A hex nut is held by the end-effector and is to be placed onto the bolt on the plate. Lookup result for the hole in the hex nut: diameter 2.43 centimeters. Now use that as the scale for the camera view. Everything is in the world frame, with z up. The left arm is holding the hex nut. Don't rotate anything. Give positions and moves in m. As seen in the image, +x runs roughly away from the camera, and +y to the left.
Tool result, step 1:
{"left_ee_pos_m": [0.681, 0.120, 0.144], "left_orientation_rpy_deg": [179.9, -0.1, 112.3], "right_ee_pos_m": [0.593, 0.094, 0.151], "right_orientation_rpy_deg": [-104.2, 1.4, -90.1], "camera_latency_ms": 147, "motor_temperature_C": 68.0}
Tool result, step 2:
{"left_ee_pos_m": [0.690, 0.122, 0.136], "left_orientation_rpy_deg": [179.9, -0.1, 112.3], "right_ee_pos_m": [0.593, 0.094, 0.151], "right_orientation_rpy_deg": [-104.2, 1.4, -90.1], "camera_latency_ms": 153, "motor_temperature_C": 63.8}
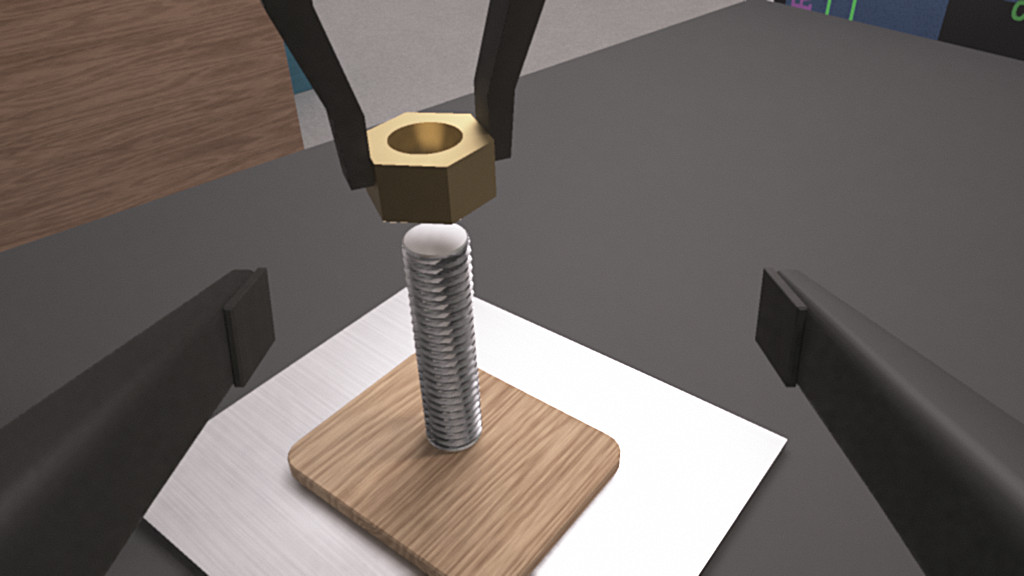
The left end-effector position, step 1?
[0.681, 0.120, 0.144]
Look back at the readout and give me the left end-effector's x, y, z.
[0.690, 0.122, 0.136]
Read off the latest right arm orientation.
[-104.2, 1.4, -90.1]
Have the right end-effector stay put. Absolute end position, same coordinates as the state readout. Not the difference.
[0.593, 0.094, 0.151]
